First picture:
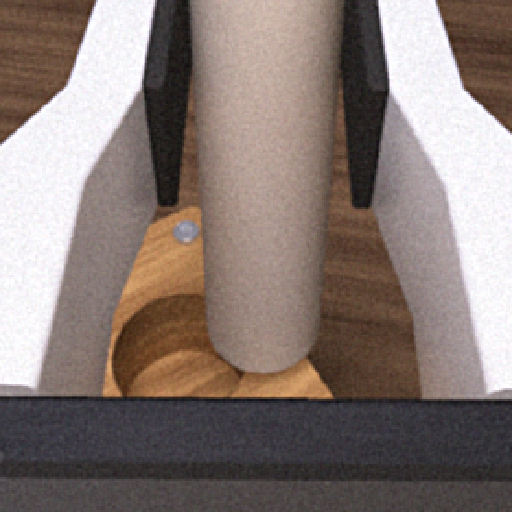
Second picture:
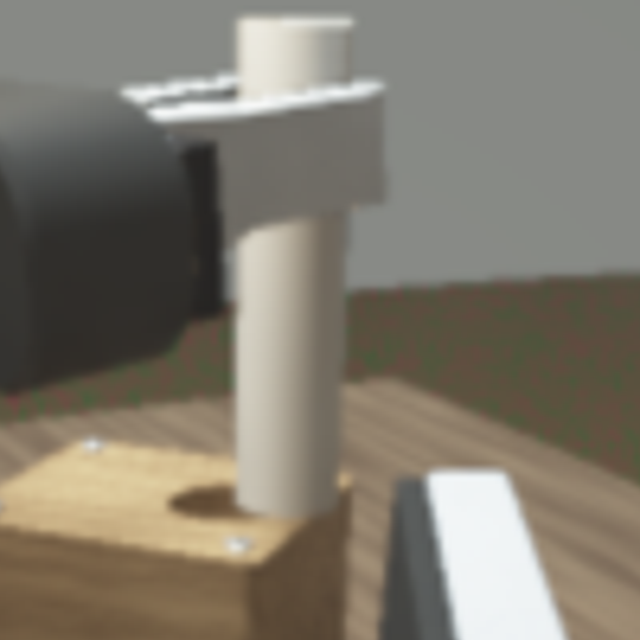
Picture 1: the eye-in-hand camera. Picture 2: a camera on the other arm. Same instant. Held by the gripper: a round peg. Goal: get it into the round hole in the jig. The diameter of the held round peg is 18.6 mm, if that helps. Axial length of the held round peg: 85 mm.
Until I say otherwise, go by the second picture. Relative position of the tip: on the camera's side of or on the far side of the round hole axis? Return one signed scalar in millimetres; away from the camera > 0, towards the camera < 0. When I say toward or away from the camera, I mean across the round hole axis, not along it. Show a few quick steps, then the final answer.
The second picture: tip at [287, 500], round hole at [225, 502]
The first picture: tip at [263, 319], round hole at [180, 353]
Let g be the gap along the axis, d the offset away from the second picture's camera, and s the offset to the right in the second picture
s ≈ 11.3 mm
In the second picture it looks 0.6 mm out along the axis: 0.95 g + 0.32 d - 0.01 s = 0.6
In the first picture it looks 13.9 mm across the axis (right is positive): -0.68 d + 0.73 s = 13.9
Solving: g = 3.5 mm, d = -8.3 mm
So: -8.3
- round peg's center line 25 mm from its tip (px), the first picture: [264, 219]
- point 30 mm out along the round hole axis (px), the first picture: [169, 234]
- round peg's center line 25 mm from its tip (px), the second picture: [290, 365]
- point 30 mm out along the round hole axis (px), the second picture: [227, 345]
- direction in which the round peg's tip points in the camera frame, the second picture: [0.00, 0.92, 0.40]
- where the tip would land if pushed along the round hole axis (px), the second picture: [287, 518]
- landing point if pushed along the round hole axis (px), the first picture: [263, 331]

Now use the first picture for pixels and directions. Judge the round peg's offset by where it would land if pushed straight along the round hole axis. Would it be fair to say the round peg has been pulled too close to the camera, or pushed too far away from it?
pushed

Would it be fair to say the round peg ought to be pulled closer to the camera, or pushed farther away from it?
pulled
